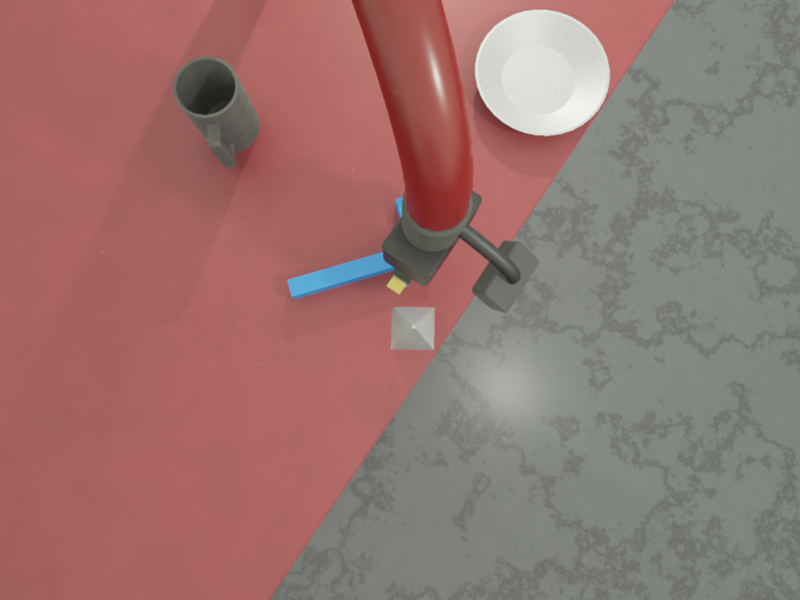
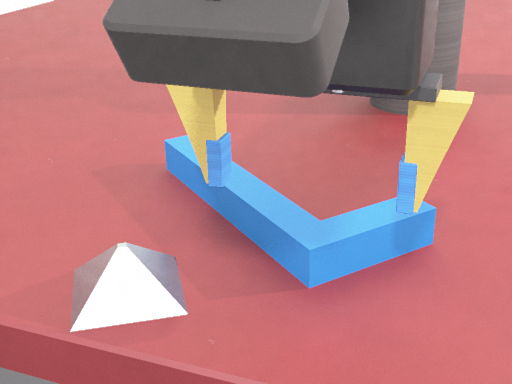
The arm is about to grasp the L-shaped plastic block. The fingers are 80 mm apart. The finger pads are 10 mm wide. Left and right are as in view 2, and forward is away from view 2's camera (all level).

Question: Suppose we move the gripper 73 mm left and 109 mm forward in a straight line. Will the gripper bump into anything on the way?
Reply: No
